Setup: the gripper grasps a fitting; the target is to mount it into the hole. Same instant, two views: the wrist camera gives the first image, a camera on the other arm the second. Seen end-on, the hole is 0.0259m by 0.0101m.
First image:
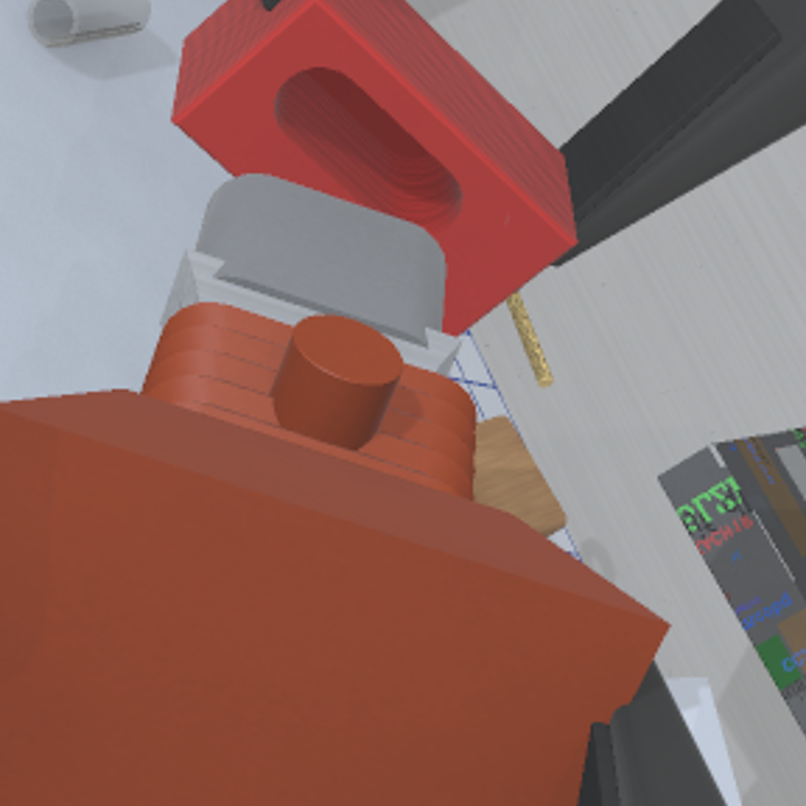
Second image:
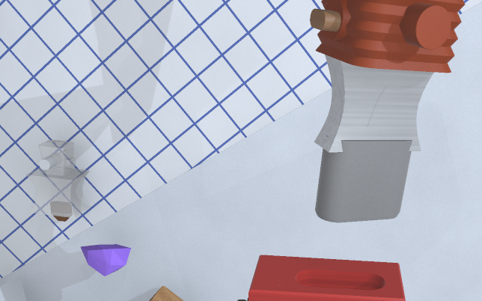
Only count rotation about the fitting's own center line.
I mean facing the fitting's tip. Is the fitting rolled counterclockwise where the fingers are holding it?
yes
